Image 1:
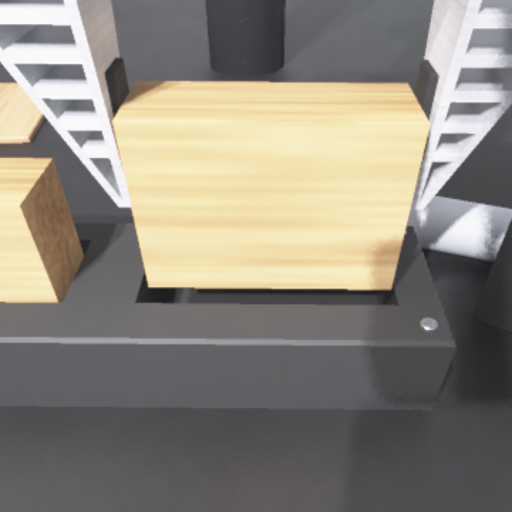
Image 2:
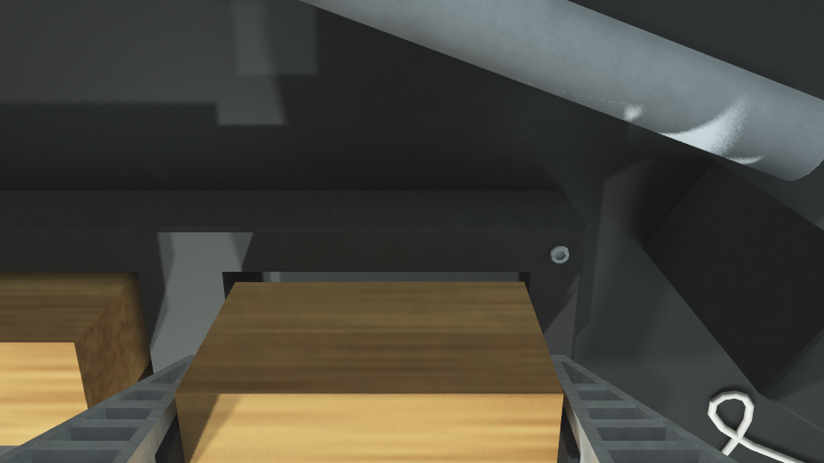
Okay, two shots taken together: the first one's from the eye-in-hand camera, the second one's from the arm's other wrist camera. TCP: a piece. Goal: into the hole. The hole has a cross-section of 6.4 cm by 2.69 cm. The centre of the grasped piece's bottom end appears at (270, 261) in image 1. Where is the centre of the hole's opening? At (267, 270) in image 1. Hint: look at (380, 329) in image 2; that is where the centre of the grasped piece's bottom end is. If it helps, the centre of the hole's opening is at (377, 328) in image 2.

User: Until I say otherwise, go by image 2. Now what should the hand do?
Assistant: It's lined up and straight, so push it straight in.
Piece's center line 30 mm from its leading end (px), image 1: (271, 146)
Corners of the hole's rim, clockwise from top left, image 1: (154, 240), (382, 242), (398, 305), (135, 303)
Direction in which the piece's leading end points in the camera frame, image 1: [-0.01, 0.69, 0.72]
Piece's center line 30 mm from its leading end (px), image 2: (373, 416)
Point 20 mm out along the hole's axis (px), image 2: (372, 381)
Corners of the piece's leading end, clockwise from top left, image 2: (235, 281), (524, 281), (517, 373), (244, 373)
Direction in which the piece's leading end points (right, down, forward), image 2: [0.00, -0.37, 0.93]
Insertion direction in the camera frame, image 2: [0.00, -0.37, 0.93]
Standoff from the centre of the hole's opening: 0.002 m
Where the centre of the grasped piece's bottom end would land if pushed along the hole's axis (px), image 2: (381, 324)
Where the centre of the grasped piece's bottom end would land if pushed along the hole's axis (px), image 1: (270, 268)
